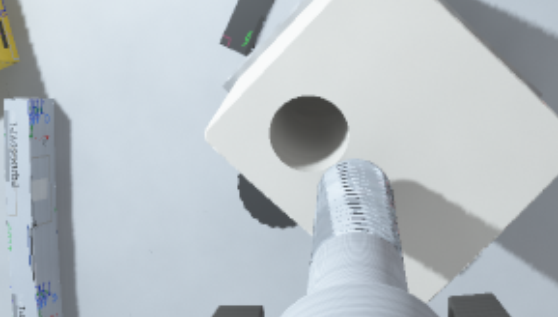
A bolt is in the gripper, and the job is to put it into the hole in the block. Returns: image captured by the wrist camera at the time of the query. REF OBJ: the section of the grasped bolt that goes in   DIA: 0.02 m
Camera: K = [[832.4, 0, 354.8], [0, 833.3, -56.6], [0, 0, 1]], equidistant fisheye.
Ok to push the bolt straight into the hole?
No. Move the bolt 12.8 mm to the left and 13.5 mm nearer to the camera. Then push it straight in.
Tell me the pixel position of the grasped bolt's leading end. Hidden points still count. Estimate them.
(355,192)
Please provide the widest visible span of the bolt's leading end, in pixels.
69
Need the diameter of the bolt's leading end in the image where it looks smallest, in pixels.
64
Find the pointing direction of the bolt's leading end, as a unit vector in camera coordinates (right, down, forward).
[-0.01, -0.03, 1.00]
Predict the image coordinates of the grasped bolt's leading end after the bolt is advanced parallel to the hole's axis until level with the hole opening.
(354,183)
